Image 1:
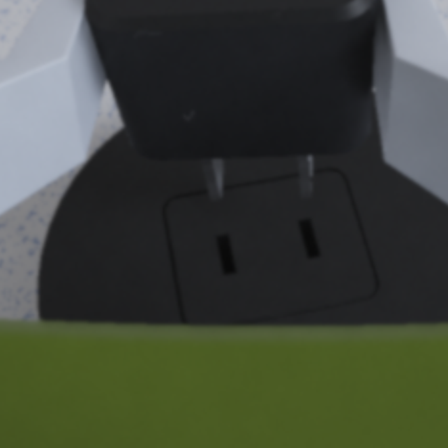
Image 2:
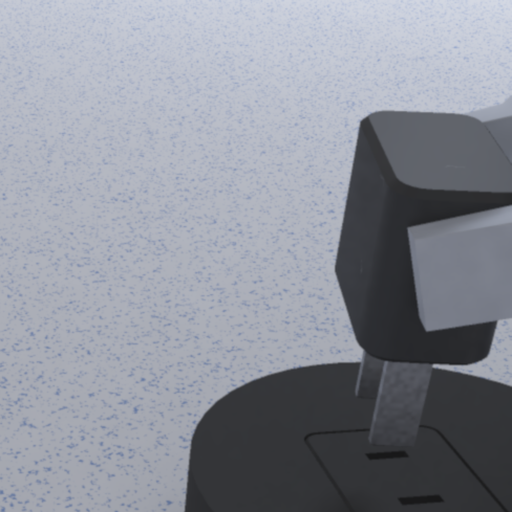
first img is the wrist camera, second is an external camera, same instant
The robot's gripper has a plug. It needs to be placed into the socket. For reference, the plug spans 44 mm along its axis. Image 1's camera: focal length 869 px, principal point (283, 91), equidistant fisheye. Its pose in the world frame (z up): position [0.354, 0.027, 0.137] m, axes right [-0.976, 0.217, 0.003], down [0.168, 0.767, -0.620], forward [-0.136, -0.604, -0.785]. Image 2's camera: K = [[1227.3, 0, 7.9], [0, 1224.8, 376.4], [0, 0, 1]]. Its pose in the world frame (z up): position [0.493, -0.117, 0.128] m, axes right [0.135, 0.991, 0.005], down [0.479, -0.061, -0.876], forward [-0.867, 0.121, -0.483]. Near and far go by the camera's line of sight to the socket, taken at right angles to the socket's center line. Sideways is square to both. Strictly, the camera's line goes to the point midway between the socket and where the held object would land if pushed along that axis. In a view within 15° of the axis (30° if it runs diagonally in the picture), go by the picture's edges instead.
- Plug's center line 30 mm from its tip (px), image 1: (240, 44)
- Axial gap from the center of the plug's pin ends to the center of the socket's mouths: 10.5 mm
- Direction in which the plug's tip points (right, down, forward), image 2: [-0.01, 0.84, 0.54]
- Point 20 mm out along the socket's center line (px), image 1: (266, 174)
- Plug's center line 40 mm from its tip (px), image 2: (435, 175)
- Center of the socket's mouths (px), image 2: (403, 476)
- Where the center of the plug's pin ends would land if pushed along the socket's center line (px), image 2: (372, 478)
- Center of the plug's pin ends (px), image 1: (261, 181)
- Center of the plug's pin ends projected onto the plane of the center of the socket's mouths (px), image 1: (262, 218)
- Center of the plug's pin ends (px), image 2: (383, 420)
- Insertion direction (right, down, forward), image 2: [-0.01, 0.88, 0.48]
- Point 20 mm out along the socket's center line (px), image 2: (425, 364)
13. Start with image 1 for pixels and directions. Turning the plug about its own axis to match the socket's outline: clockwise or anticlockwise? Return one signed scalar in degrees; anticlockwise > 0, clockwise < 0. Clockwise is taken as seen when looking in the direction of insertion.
12
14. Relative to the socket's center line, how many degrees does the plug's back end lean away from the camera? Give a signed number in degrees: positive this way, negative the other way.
-1
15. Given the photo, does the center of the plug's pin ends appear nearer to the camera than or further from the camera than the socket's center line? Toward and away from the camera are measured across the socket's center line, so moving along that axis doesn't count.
Further
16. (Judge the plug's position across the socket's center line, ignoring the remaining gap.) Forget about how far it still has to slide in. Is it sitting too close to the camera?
No
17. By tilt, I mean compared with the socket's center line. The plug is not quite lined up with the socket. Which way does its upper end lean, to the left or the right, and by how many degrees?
To the left, 4°
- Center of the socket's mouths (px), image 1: (267, 246)
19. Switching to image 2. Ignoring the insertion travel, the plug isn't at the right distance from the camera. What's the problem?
It's too close to the camera.
